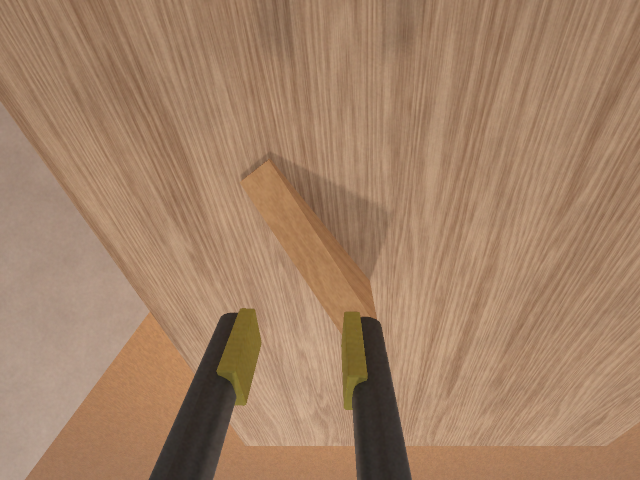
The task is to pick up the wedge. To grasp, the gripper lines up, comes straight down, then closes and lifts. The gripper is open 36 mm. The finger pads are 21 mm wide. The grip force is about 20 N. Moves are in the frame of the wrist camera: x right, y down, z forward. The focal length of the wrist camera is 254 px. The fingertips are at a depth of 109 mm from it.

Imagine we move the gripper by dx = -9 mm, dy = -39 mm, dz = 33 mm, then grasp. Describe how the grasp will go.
The fingers miss it, and close on air.
